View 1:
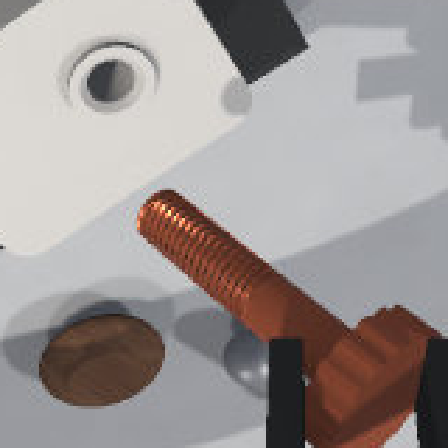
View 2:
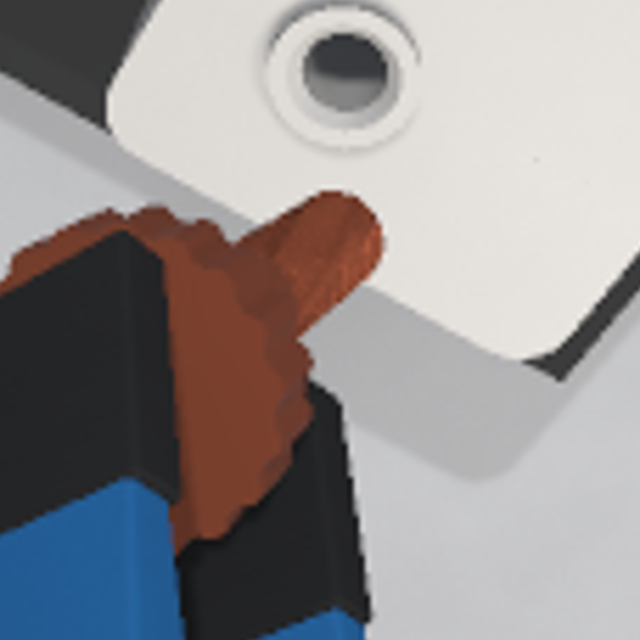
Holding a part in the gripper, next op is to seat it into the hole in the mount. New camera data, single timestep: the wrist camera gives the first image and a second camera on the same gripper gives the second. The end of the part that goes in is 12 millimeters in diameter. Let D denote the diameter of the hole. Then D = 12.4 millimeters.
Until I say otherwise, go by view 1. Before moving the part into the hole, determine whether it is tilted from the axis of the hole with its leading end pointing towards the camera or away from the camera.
towards
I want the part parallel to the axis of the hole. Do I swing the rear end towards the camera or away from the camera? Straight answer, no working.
towards
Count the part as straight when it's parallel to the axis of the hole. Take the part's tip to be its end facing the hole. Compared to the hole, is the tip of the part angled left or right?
Left.
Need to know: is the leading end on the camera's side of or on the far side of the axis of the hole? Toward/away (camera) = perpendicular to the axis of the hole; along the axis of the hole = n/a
far side
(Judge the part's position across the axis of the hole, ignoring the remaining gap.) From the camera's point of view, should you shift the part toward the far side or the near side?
The near side
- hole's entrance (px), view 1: [112, 85]
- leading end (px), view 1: [158, 213]
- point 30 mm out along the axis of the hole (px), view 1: [139, 156]
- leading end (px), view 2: [336, 239]
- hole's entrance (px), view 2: [344, 79]
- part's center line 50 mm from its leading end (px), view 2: [180, 350]
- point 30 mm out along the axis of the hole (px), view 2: [327, 183]
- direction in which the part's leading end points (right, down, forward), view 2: [0.38, -0.14, 0.91]
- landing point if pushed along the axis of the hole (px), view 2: [361, 69]
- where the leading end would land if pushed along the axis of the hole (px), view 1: [114, 95]
